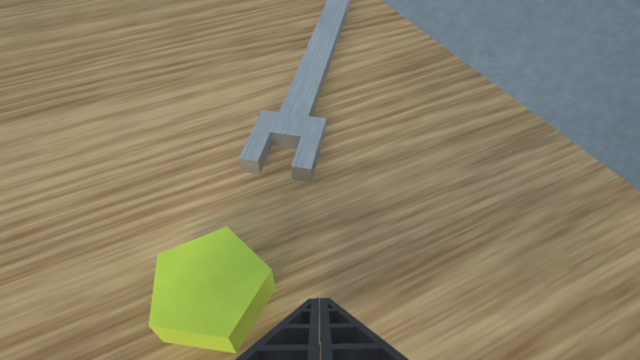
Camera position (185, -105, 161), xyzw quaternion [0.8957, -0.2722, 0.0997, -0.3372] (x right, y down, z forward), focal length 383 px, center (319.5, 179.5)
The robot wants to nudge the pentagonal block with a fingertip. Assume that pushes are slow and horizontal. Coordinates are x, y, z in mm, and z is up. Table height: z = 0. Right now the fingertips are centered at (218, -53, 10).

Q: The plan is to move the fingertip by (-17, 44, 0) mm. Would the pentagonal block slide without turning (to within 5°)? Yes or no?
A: No

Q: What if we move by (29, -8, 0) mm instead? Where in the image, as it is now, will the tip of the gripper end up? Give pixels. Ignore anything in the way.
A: (388, 291)
